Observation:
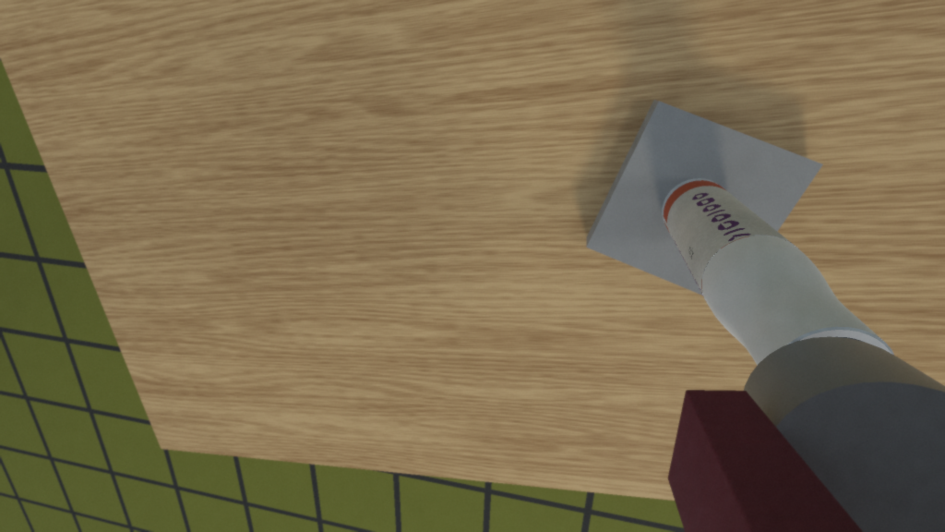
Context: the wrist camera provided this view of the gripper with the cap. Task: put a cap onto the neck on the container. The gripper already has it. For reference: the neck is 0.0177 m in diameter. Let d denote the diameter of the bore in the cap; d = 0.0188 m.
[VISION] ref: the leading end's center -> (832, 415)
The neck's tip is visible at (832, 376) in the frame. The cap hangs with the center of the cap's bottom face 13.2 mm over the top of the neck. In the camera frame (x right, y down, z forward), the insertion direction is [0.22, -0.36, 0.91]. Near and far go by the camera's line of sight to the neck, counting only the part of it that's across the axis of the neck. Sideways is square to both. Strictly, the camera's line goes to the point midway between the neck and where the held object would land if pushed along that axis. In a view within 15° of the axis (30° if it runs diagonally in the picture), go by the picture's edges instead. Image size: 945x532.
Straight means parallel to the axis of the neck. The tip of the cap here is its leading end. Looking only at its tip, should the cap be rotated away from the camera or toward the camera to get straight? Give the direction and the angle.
Toward the camera, 20°
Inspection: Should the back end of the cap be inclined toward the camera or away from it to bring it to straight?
The back end should be inclined 20° away from the camera.
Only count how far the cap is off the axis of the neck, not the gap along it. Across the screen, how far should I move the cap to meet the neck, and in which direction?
3.3 mm to the right
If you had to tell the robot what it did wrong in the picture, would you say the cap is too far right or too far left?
I'd say it's too far left.
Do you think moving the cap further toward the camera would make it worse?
Yes
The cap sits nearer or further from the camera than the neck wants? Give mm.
Nearer, 5.2 mm.
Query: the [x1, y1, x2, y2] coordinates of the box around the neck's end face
[770, 327, 899, 421]
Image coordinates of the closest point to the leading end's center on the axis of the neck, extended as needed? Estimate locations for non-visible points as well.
(878, 432)
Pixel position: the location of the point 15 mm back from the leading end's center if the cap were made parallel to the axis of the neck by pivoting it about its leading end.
(898, 505)
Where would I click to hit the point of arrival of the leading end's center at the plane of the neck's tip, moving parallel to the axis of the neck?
(794, 362)
